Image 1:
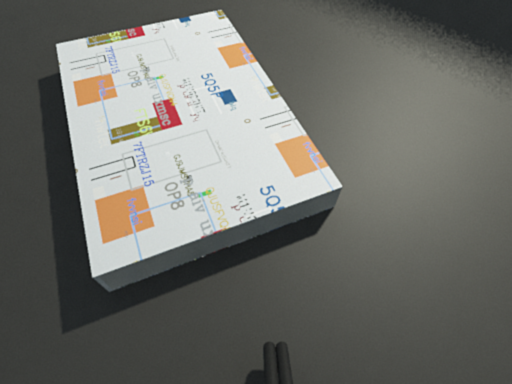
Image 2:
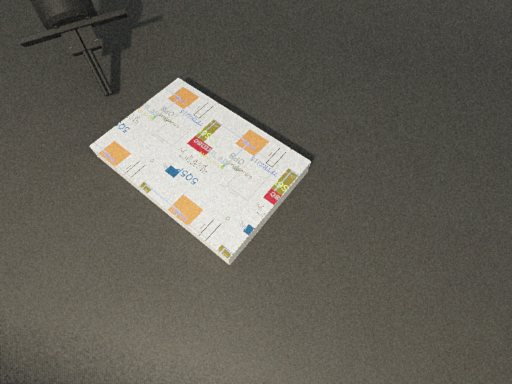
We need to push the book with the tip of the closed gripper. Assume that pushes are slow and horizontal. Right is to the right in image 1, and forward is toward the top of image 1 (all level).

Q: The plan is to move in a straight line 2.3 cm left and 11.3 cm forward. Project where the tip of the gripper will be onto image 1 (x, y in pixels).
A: (231, 150)

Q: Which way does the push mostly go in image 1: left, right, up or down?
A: up

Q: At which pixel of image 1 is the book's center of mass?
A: (179, 116)

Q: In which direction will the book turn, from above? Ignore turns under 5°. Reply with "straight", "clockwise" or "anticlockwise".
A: anticlockwise

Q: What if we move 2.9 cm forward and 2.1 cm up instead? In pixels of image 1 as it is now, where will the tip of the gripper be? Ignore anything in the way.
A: (275, 268)

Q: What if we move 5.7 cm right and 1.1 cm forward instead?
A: (398, 323)
